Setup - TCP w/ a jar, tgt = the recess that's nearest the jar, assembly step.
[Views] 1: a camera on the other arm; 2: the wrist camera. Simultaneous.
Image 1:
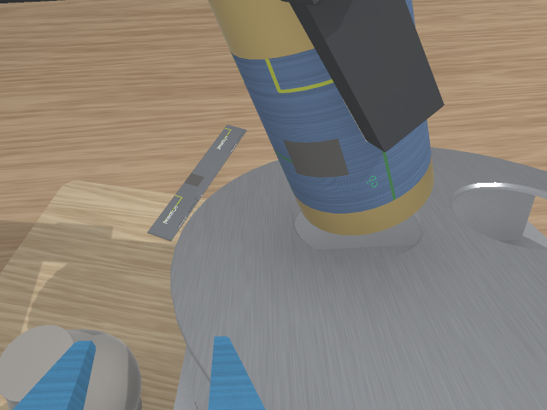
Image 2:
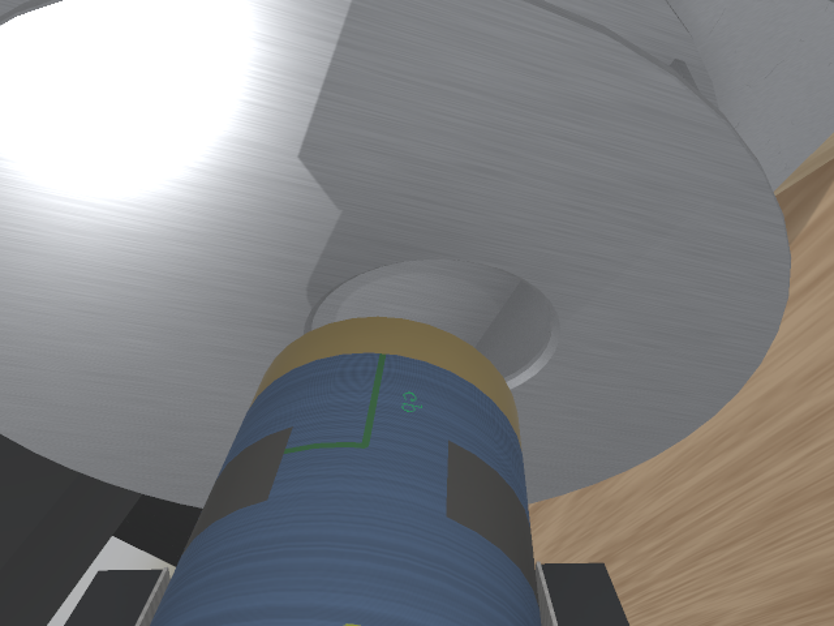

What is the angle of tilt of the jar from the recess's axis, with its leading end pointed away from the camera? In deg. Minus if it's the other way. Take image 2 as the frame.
21.2

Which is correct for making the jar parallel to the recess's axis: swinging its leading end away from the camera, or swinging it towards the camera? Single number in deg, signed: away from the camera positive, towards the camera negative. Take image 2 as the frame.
-21.2

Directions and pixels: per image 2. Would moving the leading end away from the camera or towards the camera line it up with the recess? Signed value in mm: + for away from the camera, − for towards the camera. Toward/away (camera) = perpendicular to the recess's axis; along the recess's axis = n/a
4.7

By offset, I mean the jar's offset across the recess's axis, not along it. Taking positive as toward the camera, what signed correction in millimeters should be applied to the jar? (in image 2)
-4.7 mm

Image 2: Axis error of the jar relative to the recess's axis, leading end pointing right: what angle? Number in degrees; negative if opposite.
4.7

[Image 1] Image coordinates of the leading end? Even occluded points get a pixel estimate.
[363, 187]

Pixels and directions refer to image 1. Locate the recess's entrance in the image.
[356, 219]

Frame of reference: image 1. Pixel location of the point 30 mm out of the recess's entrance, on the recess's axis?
[360, 169]

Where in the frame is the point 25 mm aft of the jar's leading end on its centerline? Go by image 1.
[352, 146]

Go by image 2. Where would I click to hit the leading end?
[387, 422]

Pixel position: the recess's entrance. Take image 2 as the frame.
[431, 345]

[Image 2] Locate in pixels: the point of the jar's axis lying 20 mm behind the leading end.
[377, 483]

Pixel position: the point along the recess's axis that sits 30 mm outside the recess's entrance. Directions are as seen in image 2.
[435, 443]

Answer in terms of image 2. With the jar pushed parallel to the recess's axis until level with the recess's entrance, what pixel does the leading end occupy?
[388, 335]

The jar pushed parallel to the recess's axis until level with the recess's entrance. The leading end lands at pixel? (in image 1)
[359, 232]
